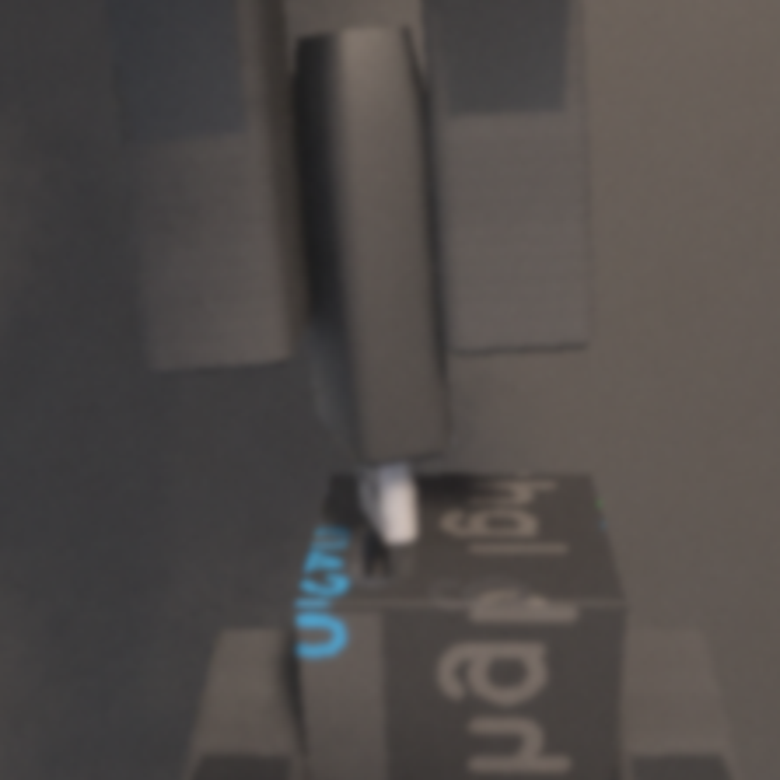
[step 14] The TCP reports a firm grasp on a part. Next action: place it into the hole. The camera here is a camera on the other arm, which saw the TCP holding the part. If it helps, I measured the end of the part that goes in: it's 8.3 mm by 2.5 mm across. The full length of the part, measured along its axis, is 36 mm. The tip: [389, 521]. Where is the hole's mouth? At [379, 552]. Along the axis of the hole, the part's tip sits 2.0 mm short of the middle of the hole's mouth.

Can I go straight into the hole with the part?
No. Swing the part's back end 3° right, pivoting on its tip. Turn it 20° clockwise, as seen from its back end. Shift the part 0.0008 m left and 0.0012 m to the near side. Then push it straight in.
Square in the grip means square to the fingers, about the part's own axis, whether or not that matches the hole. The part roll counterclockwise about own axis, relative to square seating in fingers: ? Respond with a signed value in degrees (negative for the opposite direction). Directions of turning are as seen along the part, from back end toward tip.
20
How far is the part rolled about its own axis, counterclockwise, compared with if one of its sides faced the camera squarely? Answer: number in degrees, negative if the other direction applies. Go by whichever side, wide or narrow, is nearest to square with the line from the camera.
14
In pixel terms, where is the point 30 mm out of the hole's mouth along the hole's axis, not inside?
[369, 144]
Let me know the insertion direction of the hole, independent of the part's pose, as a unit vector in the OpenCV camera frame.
[0.00, 0.91, 0.42]
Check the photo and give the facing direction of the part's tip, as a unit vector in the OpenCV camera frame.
[0.06, 0.91, 0.42]
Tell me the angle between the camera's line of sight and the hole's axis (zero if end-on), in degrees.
65°
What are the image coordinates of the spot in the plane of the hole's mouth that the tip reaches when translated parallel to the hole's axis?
[389, 545]
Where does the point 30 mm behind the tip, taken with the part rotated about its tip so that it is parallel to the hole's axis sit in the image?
[380, 113]
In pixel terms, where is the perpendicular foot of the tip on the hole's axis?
[378, 528]
